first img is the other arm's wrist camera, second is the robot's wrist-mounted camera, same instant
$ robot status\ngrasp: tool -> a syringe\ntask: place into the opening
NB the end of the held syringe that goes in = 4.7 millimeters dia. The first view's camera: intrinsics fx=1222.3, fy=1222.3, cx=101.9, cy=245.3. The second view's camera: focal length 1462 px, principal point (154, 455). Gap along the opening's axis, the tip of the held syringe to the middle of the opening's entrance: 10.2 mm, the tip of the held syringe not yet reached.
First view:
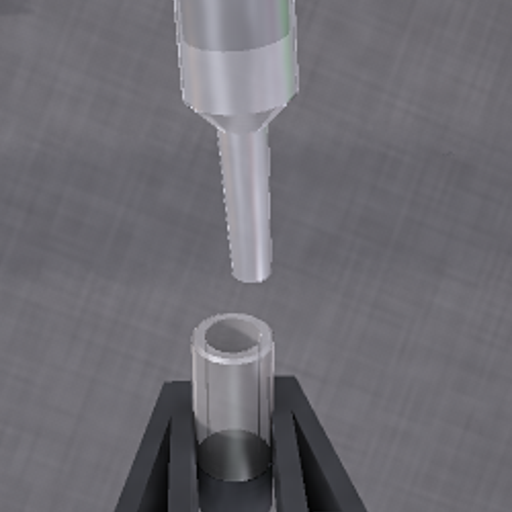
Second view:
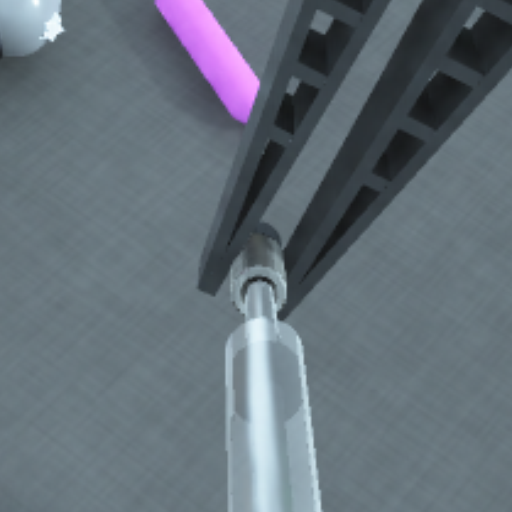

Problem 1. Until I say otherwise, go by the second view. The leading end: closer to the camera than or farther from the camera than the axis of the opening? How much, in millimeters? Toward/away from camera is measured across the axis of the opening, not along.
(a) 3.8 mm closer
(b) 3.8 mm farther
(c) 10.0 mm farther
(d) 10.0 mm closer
a

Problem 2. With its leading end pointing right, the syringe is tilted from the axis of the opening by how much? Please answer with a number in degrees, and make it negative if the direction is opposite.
0

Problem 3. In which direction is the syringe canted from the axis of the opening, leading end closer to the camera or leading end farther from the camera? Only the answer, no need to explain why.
closer
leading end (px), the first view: (252, 272)
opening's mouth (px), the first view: (232, 335)
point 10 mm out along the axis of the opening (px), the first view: (231, 255)
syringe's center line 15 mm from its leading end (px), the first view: (242, 129)
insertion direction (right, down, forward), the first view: [0.07, 0.83, 0.55]
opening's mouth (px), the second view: (258, 293)
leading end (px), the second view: (259, 292)
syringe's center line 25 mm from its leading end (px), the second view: (265, 375)
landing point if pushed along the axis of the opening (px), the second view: (258, 269)
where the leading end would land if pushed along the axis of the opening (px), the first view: (252, 355)

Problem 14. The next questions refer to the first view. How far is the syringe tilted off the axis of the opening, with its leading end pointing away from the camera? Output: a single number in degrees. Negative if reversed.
-5

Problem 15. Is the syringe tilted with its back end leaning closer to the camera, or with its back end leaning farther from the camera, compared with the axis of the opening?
farther

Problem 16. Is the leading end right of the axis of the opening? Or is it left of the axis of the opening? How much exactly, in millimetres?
2.0 mm right
